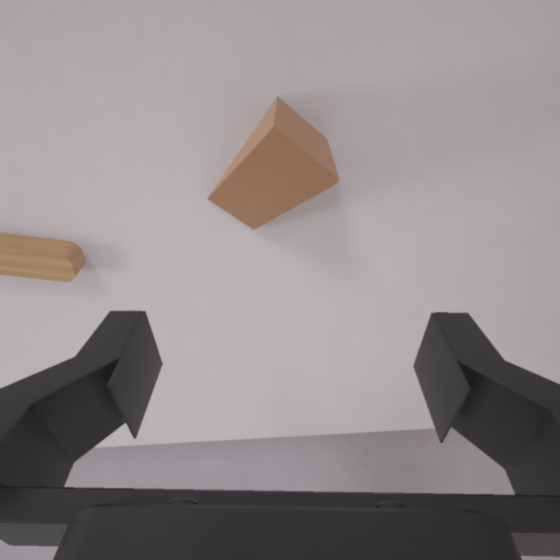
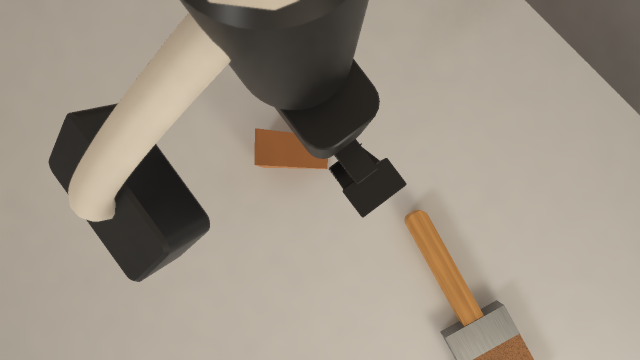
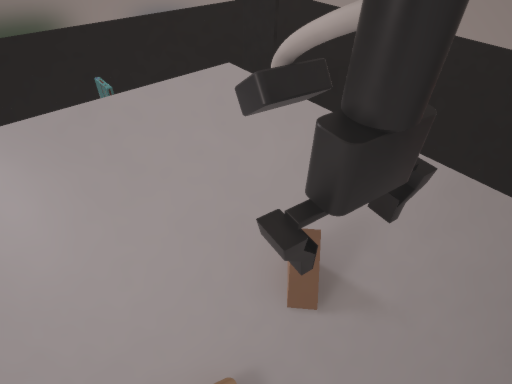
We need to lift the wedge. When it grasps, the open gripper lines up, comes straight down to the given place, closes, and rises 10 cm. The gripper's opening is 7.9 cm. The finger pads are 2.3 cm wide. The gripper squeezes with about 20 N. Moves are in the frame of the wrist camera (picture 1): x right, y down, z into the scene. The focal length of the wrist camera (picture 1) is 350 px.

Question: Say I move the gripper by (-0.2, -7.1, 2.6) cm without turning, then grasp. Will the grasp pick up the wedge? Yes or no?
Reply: Yes
